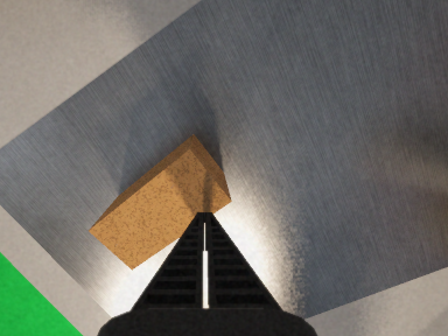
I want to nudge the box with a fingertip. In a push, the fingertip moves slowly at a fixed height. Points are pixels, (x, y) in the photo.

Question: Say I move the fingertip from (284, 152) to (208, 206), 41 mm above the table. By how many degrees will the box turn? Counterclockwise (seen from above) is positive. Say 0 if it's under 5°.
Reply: -15
